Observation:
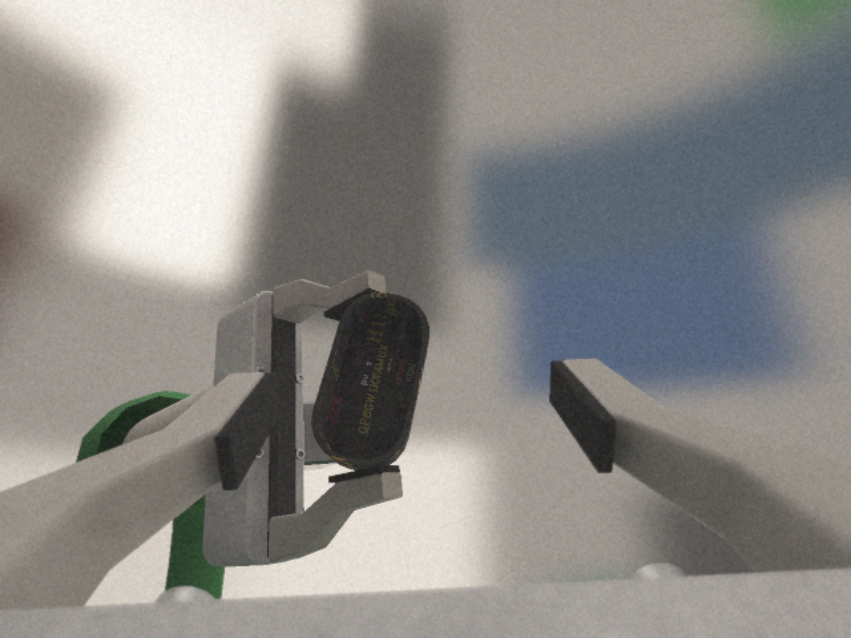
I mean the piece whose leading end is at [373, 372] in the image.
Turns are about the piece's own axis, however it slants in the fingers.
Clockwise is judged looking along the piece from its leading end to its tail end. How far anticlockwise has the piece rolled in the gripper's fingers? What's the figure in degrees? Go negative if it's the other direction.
-17.7

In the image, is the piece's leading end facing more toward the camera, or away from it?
toward
